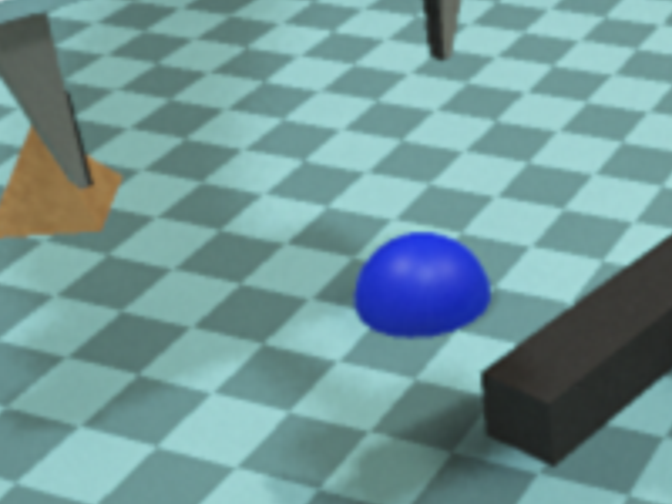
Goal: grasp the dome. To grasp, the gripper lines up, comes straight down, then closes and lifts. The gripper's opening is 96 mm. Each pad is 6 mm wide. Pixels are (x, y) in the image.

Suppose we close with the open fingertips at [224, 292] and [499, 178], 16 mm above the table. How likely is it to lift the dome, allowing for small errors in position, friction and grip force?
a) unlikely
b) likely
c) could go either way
a
